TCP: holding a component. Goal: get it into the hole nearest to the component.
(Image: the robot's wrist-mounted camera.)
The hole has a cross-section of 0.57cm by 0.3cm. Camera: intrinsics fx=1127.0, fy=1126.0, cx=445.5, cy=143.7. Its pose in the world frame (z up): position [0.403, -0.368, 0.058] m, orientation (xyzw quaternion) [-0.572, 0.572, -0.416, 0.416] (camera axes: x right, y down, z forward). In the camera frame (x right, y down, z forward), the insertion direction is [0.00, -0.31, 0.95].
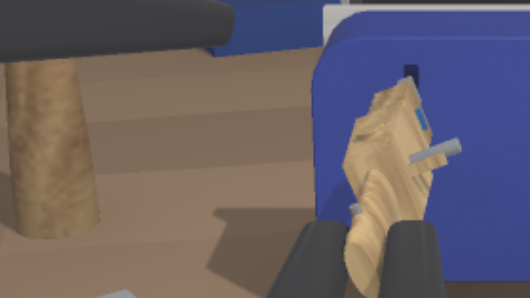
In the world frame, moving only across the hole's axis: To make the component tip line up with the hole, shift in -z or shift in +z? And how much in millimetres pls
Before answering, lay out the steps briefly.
Move right ≈ -0.2 mm, along [0.00, -1.00, 0.00]
Move down in the image ≈ 1.3 mm, along [0.00, 0.00, -1.00]
z: -0.2 × 0.0 + 1.3 × -1.0 = -1.3 mm
Answer: -z, 1.3 mm
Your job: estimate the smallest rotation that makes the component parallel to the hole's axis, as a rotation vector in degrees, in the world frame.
[0, 0, 2]
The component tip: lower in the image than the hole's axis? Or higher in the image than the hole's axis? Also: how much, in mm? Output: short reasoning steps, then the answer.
Leading end at (409, 90), hole at (411, 78)
Gap along the axis ≈ 14.4 mm
Pushed straight in, it lands at (411, 71)
Its miss has a component of 6.4 px up in the image
Scale that way ≈ 4.79 px/mm
Offset = 6.4 / 4.79 = 1.3 mm
Answer: Higher, 1.3 mm
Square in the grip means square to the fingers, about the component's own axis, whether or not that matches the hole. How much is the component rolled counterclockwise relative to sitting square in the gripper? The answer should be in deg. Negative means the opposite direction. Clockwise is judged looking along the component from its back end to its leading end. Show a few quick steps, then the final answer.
Across its leading end, its midline runs from (402, 93) to (416, 88)
Square in the fingers, that would run from (402, 90) to (417, 90)
So it's rolled about 22° counterclockwise
Answer: 22
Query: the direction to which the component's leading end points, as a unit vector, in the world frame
[1.00, -0.04, 0.00]
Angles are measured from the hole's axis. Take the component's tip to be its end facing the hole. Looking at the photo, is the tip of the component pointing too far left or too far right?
It's pointing too far right.
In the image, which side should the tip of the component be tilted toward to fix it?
Left
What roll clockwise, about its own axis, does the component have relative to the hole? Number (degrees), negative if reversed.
-22
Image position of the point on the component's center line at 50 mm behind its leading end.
(386, 179)
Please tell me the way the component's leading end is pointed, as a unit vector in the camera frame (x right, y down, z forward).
[0.04, -0.31, 0.95]
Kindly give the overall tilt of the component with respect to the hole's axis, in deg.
2°
